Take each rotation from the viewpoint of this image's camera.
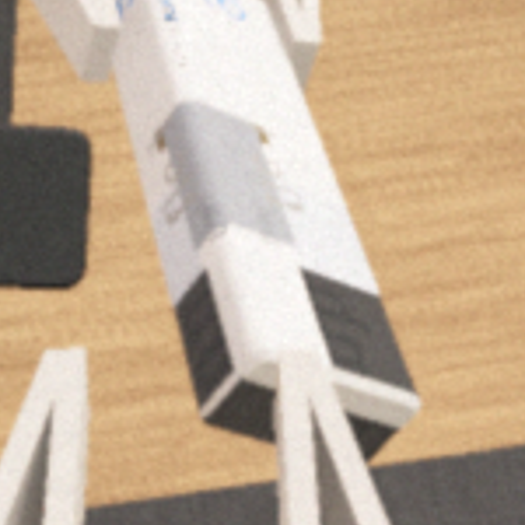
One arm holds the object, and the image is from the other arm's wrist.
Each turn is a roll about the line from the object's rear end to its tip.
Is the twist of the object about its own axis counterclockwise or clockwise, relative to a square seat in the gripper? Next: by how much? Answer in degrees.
Clockwise, 21°
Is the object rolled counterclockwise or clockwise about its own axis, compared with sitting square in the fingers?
Clockwise
